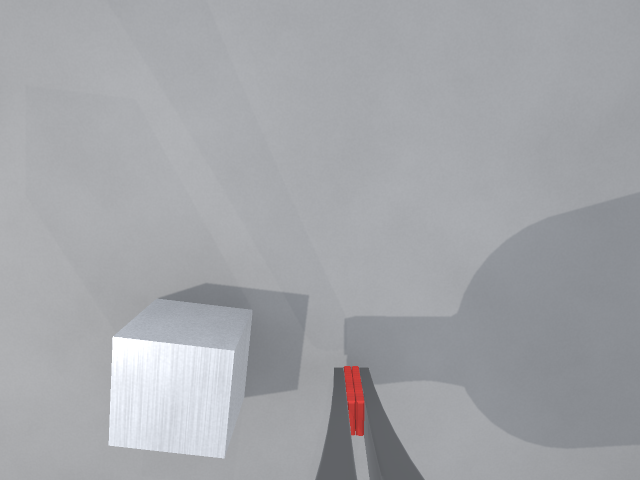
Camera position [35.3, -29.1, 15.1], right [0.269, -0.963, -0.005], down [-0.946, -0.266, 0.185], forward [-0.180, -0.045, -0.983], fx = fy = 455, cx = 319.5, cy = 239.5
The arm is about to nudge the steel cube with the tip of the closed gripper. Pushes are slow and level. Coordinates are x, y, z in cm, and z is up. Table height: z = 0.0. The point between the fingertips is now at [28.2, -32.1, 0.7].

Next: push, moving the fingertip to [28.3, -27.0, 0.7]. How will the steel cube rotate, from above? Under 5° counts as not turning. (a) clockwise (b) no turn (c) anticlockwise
c

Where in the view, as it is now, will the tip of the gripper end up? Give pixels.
[204, 338]

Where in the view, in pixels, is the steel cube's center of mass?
[187, 371]

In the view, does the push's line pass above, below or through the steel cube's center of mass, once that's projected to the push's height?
Above it

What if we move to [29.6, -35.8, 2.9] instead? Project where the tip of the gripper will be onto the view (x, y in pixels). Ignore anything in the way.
[489, 406]

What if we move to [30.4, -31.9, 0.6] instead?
[363, 319]

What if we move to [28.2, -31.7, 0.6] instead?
[337, 376]

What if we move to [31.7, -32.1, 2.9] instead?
[391, 308]
